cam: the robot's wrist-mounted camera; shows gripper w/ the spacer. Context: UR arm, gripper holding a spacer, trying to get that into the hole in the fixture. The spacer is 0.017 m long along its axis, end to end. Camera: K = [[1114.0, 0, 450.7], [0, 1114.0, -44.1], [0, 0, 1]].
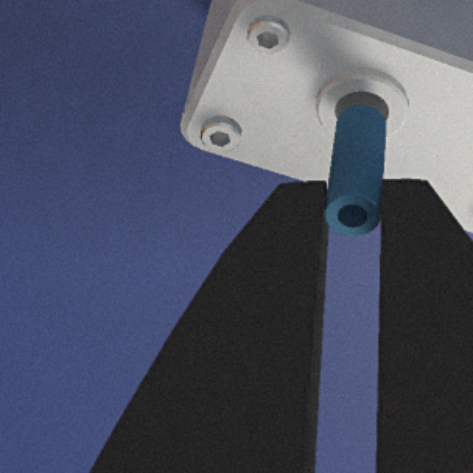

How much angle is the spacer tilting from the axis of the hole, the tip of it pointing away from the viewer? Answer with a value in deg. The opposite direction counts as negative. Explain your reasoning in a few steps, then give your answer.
If it were straight, the spacer would be seen about 43° from end-on
It's seen about 37° from end-on
Its tail end leans 43 - 37 = 6° toward the viewer, so its tip points away from the viewer
So: 6

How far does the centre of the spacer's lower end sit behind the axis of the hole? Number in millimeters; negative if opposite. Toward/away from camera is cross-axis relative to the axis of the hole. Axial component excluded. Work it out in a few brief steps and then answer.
Tip at x=361, y=125, hole at x=361, y=111
Gap along the axis ≈ 3.0 mm
Pushed straight in, it lands at x=362, y=110
Its miss has a component of 1.5 px toward the viewer
Scale that way ≈ 5.63 px/mm
Offset = 1.5 / 5.63 = 0.3 mm
So: -0.3
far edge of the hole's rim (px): x=360, y=132
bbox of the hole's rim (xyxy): [334, 91, 389, 132]
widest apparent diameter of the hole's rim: 54 px
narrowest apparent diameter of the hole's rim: 41 px
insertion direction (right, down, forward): [-0.03, -0.56, 0.83]
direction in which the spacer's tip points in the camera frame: [-0.01, -0.48, 0.88]
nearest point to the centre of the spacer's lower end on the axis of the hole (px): x=361, y=127
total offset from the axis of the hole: 0.3 mm
